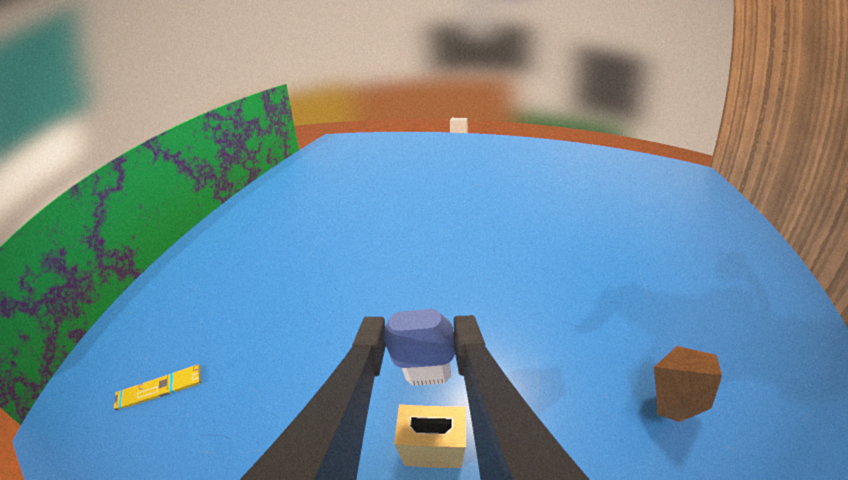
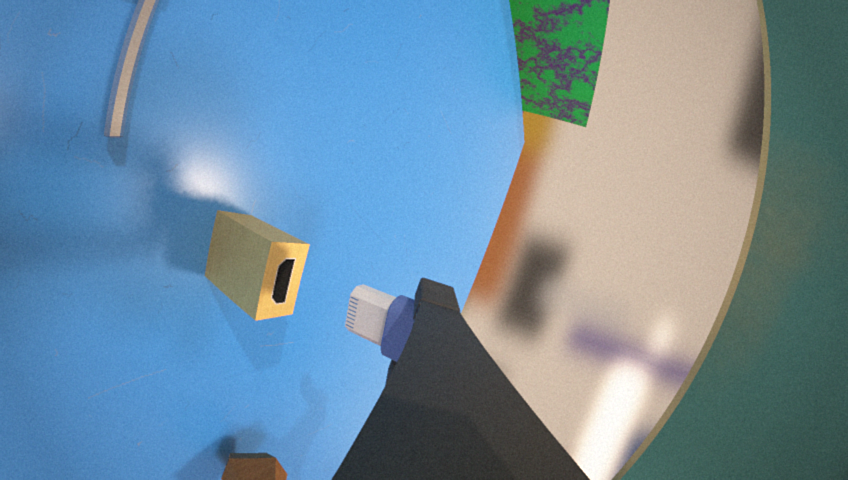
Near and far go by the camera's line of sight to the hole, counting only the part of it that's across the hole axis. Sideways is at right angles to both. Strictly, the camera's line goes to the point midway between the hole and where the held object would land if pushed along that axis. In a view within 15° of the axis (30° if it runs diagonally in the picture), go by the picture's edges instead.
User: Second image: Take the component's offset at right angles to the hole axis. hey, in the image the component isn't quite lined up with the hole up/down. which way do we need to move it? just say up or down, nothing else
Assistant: down

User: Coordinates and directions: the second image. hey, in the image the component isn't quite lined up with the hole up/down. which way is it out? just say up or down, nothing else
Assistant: up

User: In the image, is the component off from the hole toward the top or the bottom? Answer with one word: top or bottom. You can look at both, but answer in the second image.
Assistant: top

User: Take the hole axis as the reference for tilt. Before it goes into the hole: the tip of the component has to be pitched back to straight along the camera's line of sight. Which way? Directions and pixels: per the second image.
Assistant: Toward the lens

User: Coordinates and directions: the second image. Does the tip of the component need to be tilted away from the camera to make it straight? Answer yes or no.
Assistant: no

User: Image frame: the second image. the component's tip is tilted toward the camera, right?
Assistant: no

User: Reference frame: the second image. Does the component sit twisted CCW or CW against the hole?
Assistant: It sits twisted 5° CCW.

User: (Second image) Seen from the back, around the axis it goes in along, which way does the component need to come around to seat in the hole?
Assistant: Clockwise

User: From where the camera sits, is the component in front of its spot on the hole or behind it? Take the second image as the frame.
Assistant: behind

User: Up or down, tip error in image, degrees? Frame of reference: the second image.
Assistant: Down 3°

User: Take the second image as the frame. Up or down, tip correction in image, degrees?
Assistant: Up 3°
